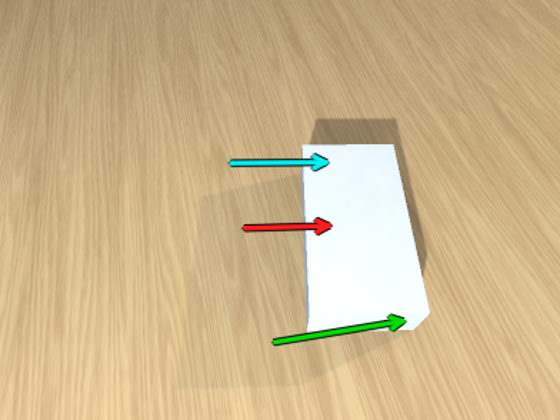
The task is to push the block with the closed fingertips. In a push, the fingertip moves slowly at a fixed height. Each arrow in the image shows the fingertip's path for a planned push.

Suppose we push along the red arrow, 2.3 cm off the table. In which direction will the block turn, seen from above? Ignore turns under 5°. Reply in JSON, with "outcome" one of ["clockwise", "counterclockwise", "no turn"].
{"outcome": "no turn"}
